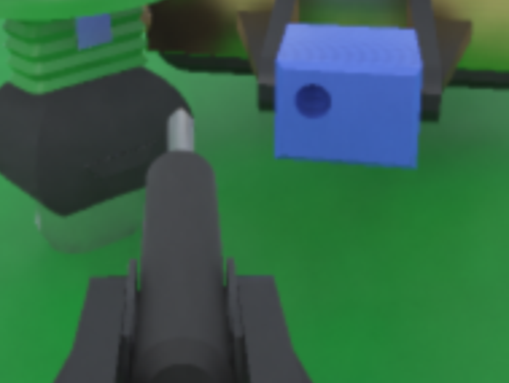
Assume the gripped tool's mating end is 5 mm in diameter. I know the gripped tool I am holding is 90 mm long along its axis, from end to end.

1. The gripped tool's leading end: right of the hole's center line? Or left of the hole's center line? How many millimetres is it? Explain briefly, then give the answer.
Tip at (180,110), hole at (312,101)
Gap along the axis ≈ 2.0 mm
Pushed straight in, it lands at (182,107)
Its miss has a component of 120.2 px left
Scale that way ≈ 4.82 px/mm
Offset = 120.2 / 4.82 = 24.9 mm
So: left, 24.9 mm
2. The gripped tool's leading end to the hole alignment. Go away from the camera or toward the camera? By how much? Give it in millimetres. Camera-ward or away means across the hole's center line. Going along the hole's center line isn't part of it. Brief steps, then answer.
Tip at (180,110), hole at (312,101)
Gap along the axis ≈ 2.0 mm
Pushed straight in, it lands at (182,107)
Its miss has a component of 51.9 px away from the camera
Scale that way ≈ 4.48 px/mm
Offset = 51.9 / 4.48 = 11.6 mm
So: toward, 11.6 mm
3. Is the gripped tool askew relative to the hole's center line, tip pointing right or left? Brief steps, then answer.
Tip at (180,110)
50 mm back along its center line: (181,225)
If it were straight, that would be at (119,218)
The difference has a component of 60.8 px right
At about 6.35 px/mm, that's 60.8 / 6.35 = 9.6 mm
Its rear end leans asin(9.6 / 50) = 11° that way, so its tip points left
So: left
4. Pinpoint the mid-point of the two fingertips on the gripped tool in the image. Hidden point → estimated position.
(182,301)
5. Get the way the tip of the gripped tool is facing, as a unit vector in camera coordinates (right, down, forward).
[0.02, -0.25, 0.97]
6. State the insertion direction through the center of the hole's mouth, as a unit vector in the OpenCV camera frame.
[0.21, -0.24, 0.95]
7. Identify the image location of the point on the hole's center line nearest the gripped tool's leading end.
(312,104)
